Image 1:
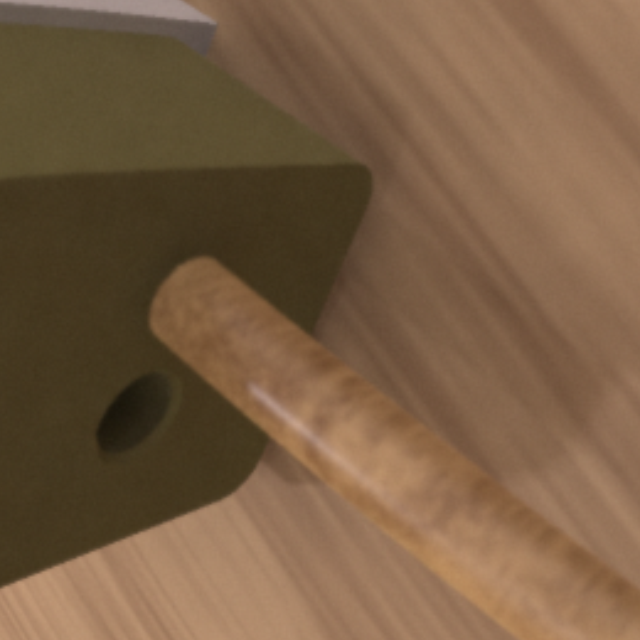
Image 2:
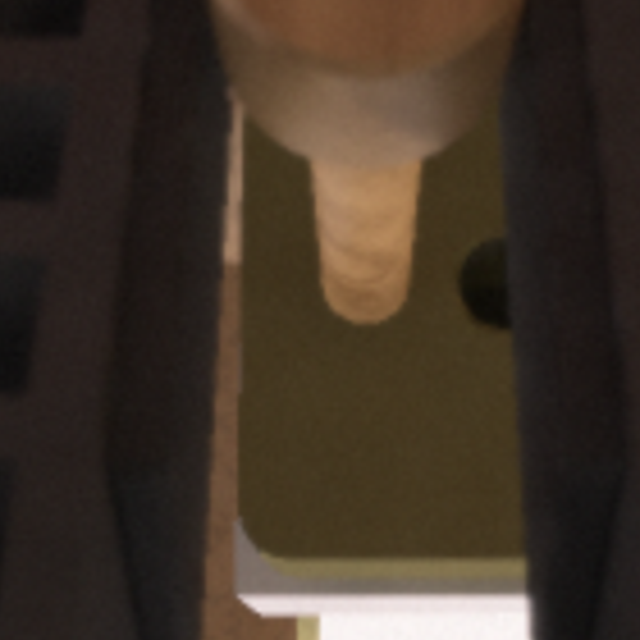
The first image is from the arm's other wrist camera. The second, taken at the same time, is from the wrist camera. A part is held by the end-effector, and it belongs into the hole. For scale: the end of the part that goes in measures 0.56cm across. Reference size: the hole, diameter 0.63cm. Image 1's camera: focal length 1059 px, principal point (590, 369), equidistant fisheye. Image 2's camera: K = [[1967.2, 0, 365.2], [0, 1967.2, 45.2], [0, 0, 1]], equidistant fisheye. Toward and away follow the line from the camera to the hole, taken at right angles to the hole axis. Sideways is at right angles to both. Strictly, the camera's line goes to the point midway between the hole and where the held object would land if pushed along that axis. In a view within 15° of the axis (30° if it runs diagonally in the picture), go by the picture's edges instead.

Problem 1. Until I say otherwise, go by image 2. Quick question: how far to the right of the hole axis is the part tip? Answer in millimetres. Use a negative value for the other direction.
-9.2
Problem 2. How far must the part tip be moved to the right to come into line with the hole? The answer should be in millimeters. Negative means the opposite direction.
9.2
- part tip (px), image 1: (181, 294)
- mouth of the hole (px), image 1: (139, 417)
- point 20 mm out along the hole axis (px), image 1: (370, 624)
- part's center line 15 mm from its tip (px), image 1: (363, 445)
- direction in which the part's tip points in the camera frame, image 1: [-0.79, -0.56, 0.25]
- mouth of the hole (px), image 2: (505, 281)
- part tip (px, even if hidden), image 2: (365, 283)
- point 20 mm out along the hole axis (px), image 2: (530, 207)
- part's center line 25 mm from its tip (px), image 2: (365, 187)
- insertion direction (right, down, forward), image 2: [0.00, 0.32, 0.95]
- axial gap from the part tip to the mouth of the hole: 0.2 mm
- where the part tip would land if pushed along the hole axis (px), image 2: (365, 283)
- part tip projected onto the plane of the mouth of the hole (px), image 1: (179, 292)
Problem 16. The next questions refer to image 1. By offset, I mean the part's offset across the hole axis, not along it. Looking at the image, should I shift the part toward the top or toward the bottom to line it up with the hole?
Shift it toward the bottom of the image.
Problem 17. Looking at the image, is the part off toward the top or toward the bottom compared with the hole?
It's off toward the top of the image.
